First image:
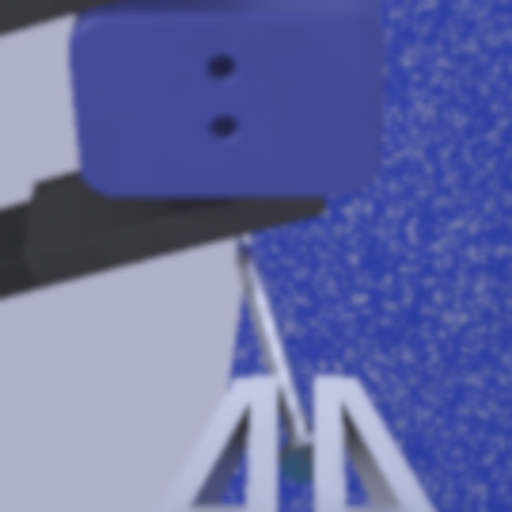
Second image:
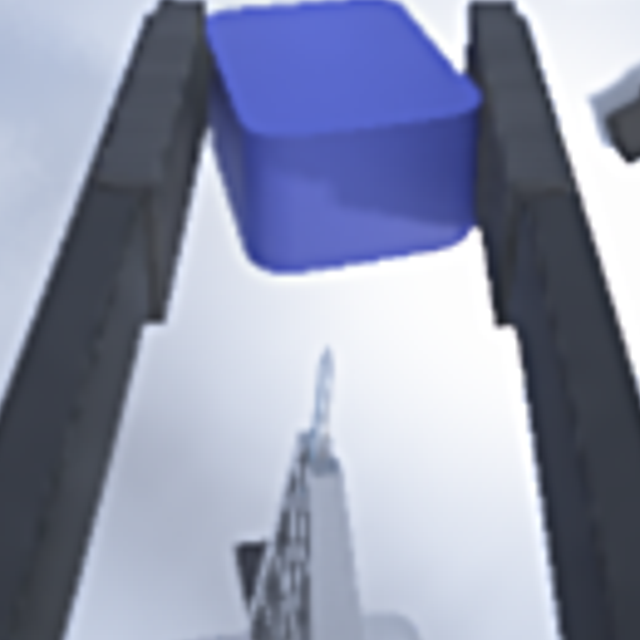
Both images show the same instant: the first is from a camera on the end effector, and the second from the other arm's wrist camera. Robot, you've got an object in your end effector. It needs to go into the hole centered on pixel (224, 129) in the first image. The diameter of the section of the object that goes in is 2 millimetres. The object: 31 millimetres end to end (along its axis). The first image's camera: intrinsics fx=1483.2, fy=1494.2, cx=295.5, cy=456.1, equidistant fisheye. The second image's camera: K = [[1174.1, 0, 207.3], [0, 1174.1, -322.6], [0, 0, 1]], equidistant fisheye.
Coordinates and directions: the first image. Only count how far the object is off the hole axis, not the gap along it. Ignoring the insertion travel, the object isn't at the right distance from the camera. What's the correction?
Move it farther from the camera.
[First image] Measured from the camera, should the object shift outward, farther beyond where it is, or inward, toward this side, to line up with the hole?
Outward
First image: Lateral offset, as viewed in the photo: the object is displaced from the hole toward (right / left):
Right
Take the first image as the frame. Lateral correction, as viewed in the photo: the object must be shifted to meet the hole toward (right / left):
Left
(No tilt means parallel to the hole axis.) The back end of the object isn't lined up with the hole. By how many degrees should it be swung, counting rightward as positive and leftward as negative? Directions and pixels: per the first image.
-11.9°
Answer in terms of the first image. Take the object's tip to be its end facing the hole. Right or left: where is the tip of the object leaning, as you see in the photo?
left
